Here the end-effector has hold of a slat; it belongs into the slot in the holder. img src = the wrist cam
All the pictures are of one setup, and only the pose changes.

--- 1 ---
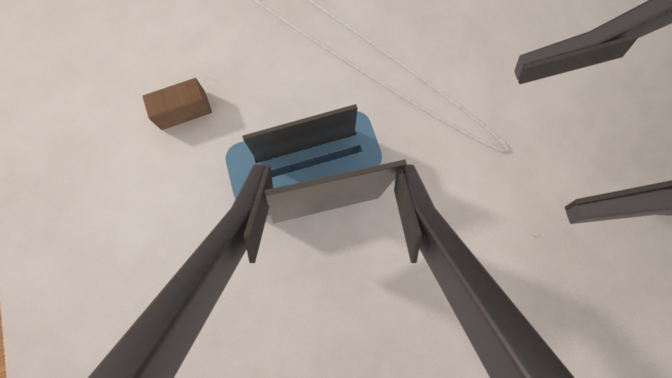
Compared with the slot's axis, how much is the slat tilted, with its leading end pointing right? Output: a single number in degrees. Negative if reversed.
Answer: -7
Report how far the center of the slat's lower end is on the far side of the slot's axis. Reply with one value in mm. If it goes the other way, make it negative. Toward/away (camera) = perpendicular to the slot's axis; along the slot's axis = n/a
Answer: -24.2
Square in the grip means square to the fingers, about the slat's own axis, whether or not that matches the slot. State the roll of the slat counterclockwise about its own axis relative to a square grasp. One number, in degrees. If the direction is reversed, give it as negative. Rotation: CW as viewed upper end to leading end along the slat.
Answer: 15
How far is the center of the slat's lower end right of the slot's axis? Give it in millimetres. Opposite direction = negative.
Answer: 3.2
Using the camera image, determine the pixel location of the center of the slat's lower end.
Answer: (326, 208)
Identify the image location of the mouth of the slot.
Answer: (310, 162)
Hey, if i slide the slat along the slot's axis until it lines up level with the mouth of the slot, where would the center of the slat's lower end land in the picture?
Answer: (326, 210)
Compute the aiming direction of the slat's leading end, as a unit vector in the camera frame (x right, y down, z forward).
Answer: [-0.12, 0.30, 0.95]

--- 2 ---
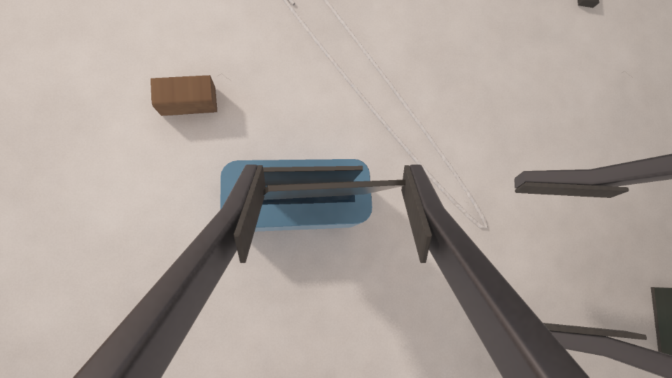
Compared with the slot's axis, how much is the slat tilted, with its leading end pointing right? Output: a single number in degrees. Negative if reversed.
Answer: -9
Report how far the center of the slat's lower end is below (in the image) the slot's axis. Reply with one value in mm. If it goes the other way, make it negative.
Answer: -0.4
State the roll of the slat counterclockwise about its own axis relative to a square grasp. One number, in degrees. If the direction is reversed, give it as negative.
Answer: 4
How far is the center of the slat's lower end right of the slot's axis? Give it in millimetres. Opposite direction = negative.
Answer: 4.0
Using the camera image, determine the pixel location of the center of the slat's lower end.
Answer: (313, 194)
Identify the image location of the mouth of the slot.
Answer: (303, 199)
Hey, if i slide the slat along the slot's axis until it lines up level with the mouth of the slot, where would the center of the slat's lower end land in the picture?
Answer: (311, 199)
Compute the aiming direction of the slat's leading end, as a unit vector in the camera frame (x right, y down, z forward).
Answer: [-0.28, 0.09, 0.96]

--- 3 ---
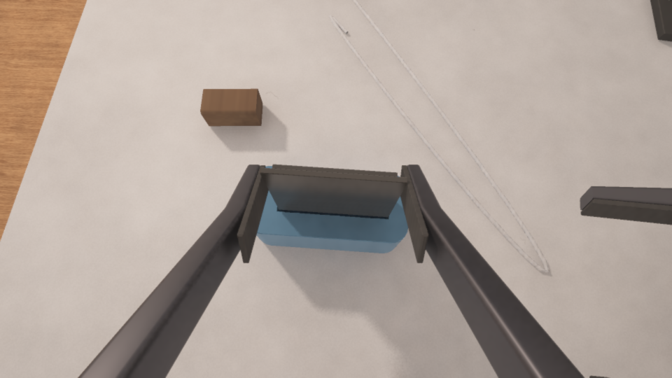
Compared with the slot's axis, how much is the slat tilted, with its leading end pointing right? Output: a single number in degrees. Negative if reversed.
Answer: 0
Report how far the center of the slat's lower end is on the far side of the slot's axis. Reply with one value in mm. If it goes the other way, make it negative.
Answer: -0.3
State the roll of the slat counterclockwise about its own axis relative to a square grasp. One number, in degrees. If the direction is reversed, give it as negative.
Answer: -4
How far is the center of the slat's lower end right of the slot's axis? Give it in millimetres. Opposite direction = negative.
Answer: 0.2
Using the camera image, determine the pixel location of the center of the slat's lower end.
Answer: (333, 211)
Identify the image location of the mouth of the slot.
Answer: (333, 211)
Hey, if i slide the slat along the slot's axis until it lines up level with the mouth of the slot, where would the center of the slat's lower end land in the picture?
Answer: (333, 211)
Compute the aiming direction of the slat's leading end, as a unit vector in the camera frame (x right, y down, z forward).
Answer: [-0.01, 0.33, 0.94]

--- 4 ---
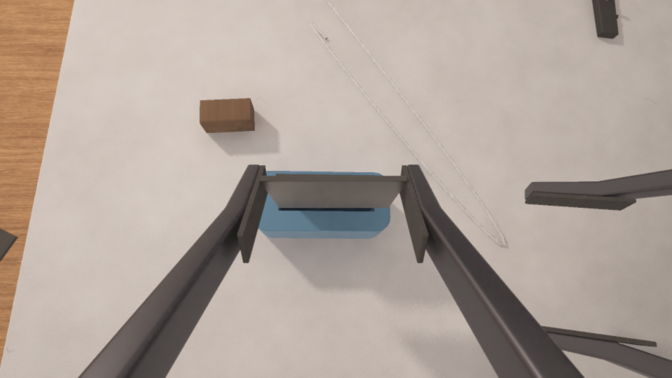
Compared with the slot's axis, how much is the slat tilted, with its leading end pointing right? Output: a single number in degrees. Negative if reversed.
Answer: 3
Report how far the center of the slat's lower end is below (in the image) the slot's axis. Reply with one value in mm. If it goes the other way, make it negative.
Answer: 5.2
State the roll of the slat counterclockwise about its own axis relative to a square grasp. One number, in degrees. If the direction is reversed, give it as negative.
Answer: 0
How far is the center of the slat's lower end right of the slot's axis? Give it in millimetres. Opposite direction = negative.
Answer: 2.5
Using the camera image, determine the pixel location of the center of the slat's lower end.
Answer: (334, 205)
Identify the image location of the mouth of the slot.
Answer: (326, 207)
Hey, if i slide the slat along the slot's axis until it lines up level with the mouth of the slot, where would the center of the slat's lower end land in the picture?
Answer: (331, 217)
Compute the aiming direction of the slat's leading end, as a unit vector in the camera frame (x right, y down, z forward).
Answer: [0.00, 0.25, 0.97]

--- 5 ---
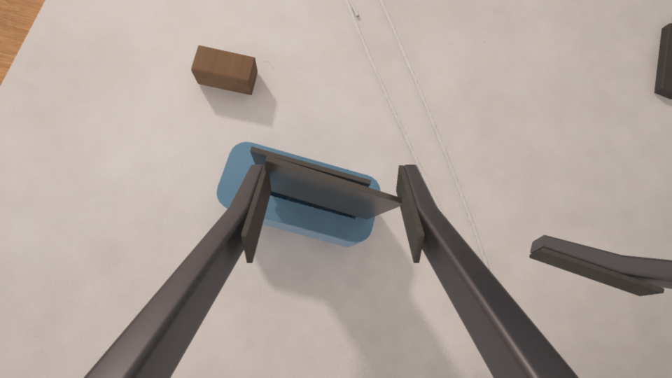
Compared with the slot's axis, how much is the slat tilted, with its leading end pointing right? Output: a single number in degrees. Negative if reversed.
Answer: -6
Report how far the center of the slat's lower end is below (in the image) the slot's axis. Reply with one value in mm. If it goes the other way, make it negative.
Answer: 1.4
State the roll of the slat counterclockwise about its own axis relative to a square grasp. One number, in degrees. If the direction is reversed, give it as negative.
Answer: -15
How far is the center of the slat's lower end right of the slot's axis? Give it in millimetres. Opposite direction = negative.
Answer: 5.7
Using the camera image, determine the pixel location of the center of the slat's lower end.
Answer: (316, 202)
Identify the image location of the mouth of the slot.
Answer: (303, 200)
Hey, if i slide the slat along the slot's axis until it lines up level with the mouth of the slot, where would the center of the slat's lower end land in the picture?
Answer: (316, 203)
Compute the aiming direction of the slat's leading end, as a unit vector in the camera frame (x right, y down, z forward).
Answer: [-0.22, 0.20, 0.96]

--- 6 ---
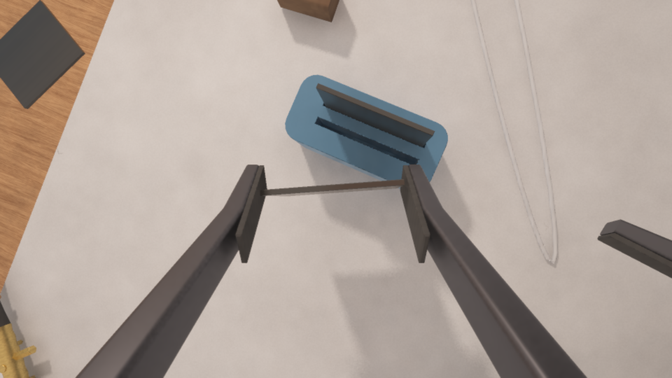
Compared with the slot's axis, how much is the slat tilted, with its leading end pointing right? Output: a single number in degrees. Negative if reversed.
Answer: 0
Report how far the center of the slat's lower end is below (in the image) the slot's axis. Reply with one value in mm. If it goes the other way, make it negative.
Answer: 22.2
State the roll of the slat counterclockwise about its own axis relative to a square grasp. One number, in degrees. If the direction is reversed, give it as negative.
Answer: 4
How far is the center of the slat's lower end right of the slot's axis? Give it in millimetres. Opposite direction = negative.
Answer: -10.8
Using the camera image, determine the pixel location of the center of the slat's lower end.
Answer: (342, 190)
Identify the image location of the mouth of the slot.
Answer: (366, 141)
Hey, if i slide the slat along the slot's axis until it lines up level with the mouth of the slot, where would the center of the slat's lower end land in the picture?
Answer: (342, 190)
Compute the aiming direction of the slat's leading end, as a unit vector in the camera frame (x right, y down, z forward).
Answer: [0.11, 0.02, 0.99]

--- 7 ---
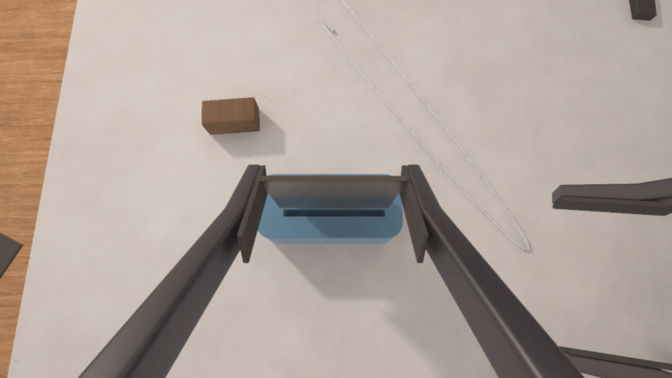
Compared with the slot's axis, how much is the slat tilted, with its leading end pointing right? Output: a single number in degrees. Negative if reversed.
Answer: 0
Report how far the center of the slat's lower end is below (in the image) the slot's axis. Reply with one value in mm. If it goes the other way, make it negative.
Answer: 0.0
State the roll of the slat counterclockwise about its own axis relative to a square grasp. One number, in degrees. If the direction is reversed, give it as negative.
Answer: 0
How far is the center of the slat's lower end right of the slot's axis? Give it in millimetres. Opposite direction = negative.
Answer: 0.0
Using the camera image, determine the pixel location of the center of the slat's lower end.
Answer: (334, 205)
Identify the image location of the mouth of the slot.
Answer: (334, 212)
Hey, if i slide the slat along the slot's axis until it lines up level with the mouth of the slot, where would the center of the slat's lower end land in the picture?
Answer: (334, 212)
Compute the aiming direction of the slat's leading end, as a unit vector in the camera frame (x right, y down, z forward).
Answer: [0.00, 0.25, 0.97]

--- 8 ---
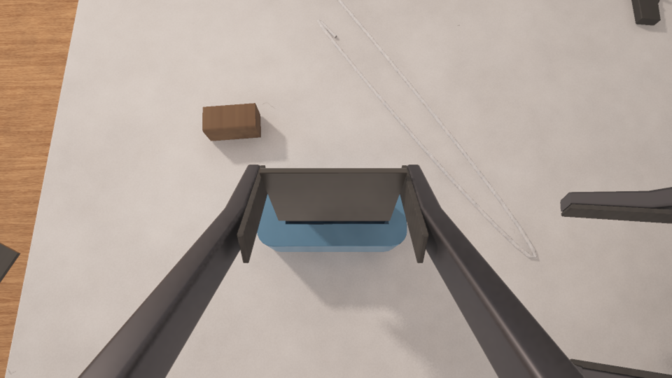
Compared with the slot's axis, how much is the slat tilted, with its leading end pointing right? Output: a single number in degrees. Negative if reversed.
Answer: 0
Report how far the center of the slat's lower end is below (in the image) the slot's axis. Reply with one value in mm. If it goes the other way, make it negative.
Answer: 2.2
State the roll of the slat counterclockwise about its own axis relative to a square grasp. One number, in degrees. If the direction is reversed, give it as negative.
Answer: 0
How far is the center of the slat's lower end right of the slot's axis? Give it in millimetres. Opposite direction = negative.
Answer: -1.4
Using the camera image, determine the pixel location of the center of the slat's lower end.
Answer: (334, 218)
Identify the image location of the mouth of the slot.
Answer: (337, 220)
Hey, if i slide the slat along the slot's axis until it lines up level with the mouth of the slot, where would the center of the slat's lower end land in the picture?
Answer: (334, 225)
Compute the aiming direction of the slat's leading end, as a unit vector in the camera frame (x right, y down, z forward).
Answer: [0.00, 0.45, 0.90]
